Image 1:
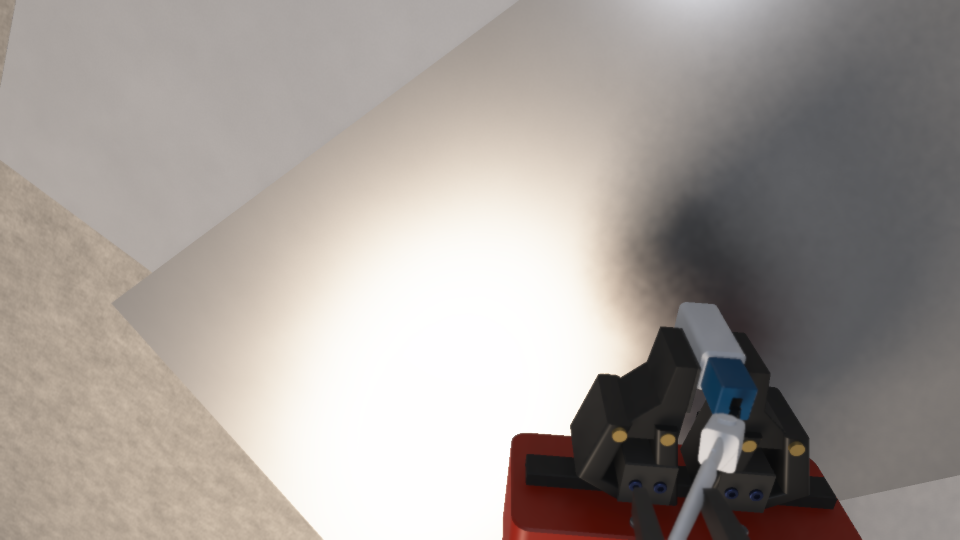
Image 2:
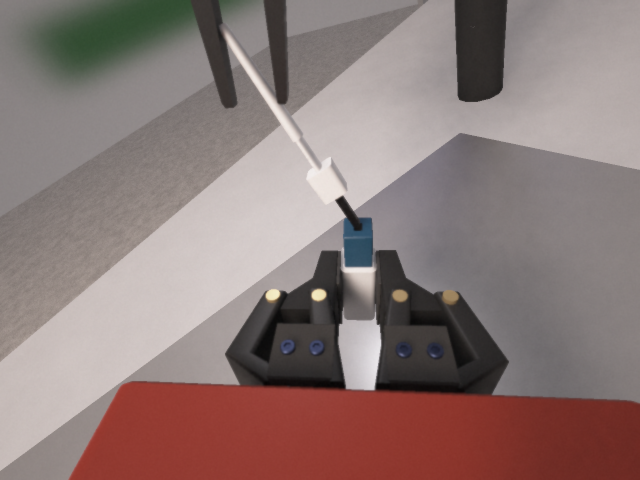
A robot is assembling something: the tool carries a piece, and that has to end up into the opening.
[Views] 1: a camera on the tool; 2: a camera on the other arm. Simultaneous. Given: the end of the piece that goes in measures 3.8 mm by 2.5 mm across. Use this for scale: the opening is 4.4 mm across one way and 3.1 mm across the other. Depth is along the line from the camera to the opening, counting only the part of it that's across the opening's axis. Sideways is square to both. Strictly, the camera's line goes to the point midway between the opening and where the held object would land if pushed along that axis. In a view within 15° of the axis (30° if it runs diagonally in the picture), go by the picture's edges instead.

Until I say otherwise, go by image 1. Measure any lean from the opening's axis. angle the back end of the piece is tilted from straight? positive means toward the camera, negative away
+25°
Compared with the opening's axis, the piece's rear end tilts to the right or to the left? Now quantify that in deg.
20° left
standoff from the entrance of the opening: 2 mm
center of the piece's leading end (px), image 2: x=357, y=224
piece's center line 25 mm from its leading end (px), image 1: x=716, y=453
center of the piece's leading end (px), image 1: x=736, y=412
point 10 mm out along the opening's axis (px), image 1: x=747, y=428
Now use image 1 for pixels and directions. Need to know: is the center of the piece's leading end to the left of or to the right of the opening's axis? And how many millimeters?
1 mm left
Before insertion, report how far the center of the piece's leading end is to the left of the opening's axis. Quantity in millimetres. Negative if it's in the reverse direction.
1
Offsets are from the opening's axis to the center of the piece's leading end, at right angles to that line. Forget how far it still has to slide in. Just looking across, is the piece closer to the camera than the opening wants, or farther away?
farther away
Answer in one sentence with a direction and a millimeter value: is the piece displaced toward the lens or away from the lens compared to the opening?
It is displaced 1 mm away from the lens.
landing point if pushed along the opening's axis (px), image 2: x=357, y=229
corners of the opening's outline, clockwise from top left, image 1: x=732, y=397, x=743, y=398, x=739, y=410, x=728, y=409
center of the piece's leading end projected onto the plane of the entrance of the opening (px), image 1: x=733, y=407
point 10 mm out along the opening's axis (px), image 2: x=357, y=202
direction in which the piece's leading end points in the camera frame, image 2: [0.56, 0.73, 0.39]
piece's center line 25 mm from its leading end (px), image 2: x=315, y=163
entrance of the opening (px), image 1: x=735, y=404
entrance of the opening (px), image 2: x=357, y=226
